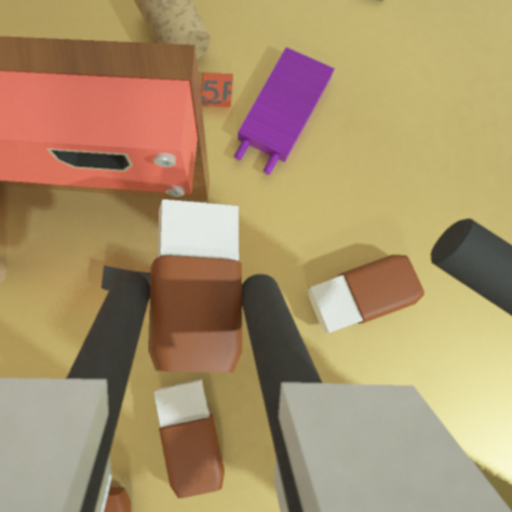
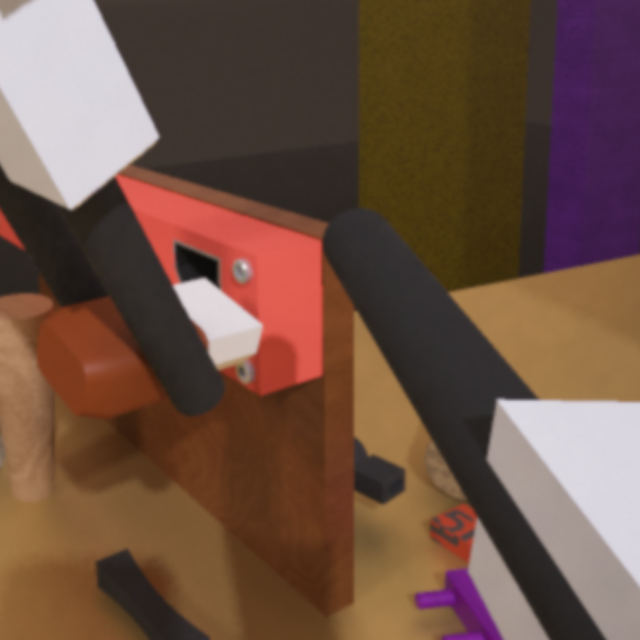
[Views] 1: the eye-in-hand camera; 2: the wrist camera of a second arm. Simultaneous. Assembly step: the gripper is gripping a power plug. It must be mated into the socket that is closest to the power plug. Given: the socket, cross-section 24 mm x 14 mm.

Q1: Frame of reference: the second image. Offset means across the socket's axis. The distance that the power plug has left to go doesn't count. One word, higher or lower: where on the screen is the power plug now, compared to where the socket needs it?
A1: lower
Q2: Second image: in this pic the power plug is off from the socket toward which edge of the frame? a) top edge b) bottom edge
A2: b
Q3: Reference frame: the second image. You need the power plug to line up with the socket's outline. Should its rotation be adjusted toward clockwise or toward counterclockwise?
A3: It should be adjusted toward counterclockwise.
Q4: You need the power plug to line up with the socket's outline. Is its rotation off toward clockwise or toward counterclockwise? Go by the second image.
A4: It's off toward clockwise.
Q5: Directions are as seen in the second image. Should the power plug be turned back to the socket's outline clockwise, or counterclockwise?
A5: counterclockwise
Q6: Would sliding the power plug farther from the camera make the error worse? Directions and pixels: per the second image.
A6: No
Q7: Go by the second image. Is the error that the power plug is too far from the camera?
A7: No
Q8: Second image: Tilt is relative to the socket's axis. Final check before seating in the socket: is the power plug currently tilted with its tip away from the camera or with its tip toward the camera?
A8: It is tilted with its tip 5.8° away from the camera.
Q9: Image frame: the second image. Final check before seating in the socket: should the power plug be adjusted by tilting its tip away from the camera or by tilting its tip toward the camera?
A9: It should be adjusted by tilting its tip 5.8° toward the camera.
